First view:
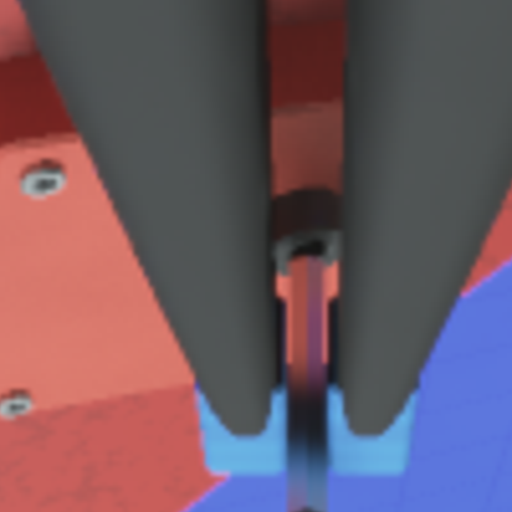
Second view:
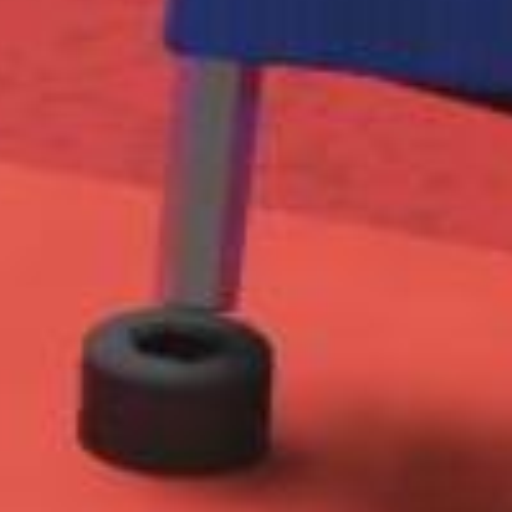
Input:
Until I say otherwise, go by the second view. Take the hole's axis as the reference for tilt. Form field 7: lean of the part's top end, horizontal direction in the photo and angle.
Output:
Right, 2°

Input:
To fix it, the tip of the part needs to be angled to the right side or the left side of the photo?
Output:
It needs to be angled to the right side.

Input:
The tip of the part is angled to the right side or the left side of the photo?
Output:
It is angled to the left side.

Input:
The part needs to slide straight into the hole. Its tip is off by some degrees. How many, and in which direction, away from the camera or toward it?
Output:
16 degrees, toward the camera.

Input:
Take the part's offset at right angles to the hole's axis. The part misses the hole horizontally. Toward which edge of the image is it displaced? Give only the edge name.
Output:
right
